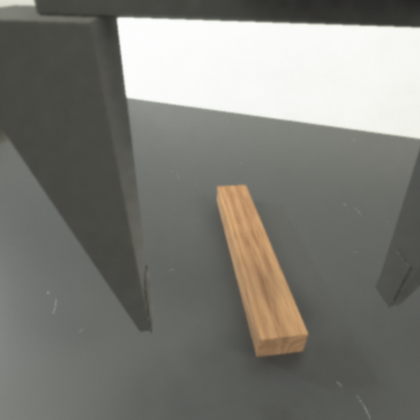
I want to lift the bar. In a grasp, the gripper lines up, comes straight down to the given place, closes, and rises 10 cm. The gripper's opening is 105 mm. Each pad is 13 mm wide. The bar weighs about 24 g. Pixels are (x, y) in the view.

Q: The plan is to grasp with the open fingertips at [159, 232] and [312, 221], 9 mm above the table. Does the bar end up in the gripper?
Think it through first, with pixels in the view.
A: Way in: clear.
The fingers overlap it by 4 mm from their tips.
Width at the pads: 22 mm
Once gripped, the pads press on it head-on.
Weight: about 24 g
Center of mass: [249, 248], 21 mm horizontally from the middle of where it's gripped
The pads can hold that.
Answer: Yes
